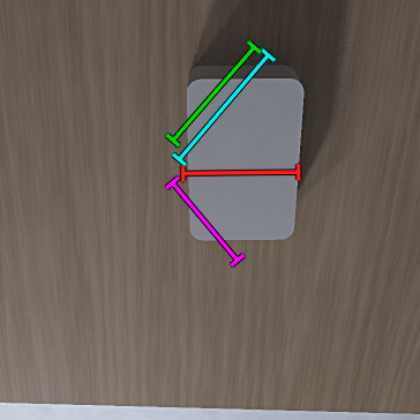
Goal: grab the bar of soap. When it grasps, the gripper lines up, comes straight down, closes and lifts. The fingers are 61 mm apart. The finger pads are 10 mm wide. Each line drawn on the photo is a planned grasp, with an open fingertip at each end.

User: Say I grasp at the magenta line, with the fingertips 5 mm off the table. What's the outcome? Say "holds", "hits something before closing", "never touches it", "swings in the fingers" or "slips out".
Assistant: slips out
